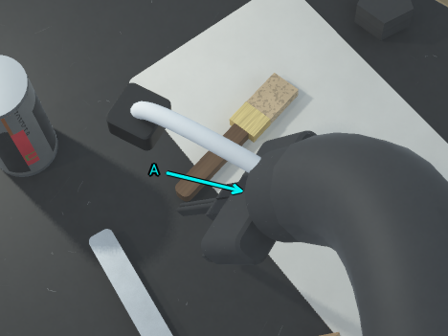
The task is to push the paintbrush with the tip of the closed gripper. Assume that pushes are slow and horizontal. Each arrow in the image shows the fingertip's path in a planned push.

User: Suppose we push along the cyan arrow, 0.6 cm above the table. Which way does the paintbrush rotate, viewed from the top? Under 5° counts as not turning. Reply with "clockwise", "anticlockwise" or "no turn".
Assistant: anticlockwise

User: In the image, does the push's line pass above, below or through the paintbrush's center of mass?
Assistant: Below it

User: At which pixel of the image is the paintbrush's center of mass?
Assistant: (240, 131)

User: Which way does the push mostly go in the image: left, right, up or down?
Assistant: right

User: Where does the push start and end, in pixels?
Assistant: From (167, 173) to (241, 190)
